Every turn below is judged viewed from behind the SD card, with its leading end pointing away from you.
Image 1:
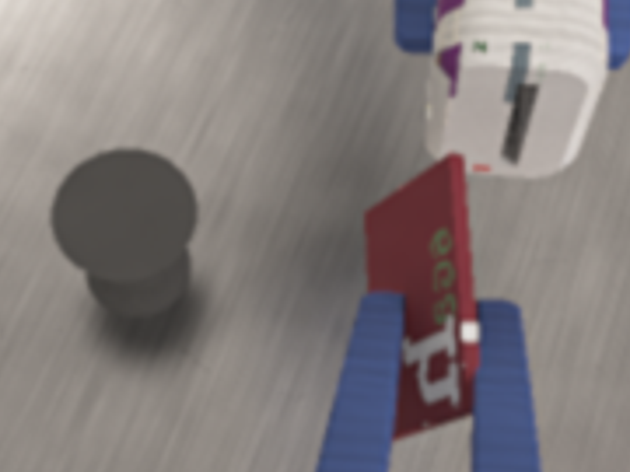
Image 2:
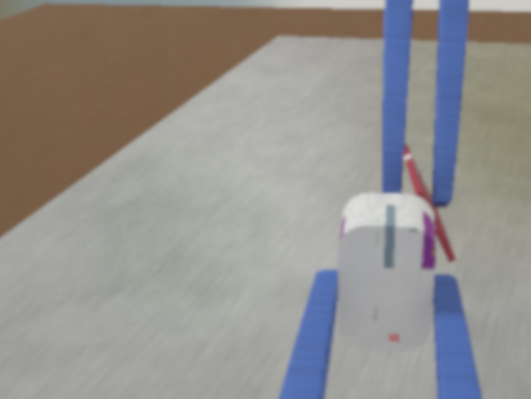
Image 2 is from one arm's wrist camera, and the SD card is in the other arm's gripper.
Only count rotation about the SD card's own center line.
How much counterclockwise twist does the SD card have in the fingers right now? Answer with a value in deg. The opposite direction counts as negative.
-29
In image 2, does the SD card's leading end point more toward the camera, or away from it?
toward
